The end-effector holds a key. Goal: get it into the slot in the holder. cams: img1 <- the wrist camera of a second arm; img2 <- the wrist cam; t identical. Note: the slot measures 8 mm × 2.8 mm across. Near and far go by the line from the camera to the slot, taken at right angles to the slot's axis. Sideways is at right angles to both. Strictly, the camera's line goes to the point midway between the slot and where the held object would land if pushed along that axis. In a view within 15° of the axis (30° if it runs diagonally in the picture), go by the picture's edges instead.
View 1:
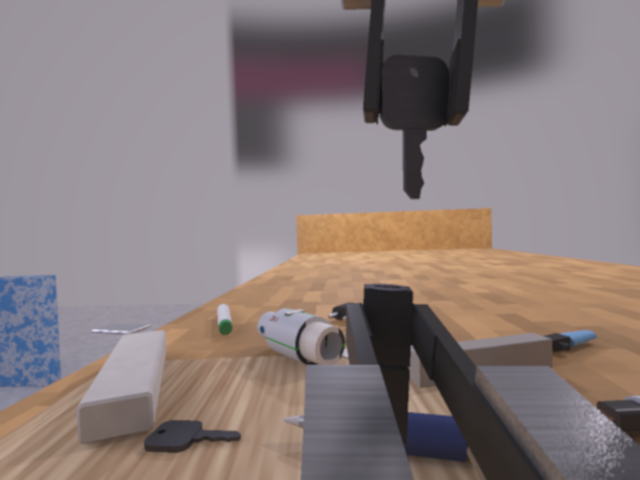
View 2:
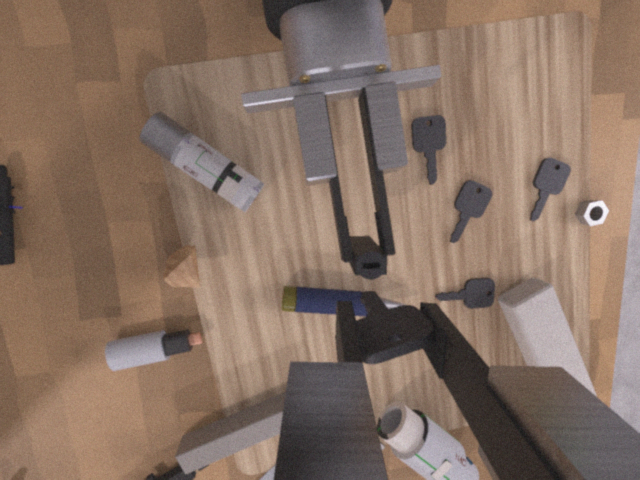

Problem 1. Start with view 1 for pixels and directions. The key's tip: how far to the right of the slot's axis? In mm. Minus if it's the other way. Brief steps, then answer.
Tip at x=415, y=199, slot at x=387, y=286
Gap along the axis ≈ 27.6 mm
Pushed straight in, it lands at x=411, y=286
Its miss has a component of 23.8 px right
Scale that way ≈ 3.28 px/mm
Offset = 23.8 / 3.28 = 7.3 mm
Answer: 7.3
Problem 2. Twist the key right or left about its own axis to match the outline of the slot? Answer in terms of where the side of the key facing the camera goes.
left
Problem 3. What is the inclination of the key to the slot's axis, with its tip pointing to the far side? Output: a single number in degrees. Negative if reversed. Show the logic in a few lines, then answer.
Tip at x=415, y=199
30 mm back along its center line: x=414, y=102
If it were straight, that would be at x=419, y=102
The difference has a component of 0.8 px to the near side
At about 1.16 px/mm, that's 0.8 / 1.16 = 0.7 mm
Its rear end leans asin(0.7 / 30) = 1° that way, so its tip points to the far side
Answer: 1
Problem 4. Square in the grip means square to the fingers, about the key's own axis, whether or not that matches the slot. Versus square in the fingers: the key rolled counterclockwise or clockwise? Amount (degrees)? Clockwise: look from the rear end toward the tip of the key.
19 degrees counterclockwise
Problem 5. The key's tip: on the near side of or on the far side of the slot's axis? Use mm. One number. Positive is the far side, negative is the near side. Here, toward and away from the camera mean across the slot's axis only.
3.8
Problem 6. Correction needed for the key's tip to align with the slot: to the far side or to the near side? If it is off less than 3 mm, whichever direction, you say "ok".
near side
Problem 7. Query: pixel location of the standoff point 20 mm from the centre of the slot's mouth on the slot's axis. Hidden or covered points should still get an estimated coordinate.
x=390, y=222
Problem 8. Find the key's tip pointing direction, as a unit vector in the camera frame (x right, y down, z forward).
[0.02, 1.00, 0.04]
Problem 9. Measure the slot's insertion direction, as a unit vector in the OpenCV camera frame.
[-0.04, 1.00, 0.03]
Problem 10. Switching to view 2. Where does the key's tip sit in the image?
x=364, y=294
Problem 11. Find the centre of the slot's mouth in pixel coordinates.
x=371, y=265
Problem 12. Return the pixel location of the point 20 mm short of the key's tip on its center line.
x=378, y=314
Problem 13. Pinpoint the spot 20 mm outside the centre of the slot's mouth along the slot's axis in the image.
x=380, y=279
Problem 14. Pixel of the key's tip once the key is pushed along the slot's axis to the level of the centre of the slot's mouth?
x=354, y=272
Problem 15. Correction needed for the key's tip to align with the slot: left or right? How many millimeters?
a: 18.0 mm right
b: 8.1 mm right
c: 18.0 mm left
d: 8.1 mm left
b
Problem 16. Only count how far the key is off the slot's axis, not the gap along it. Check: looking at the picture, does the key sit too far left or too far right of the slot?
Too far left
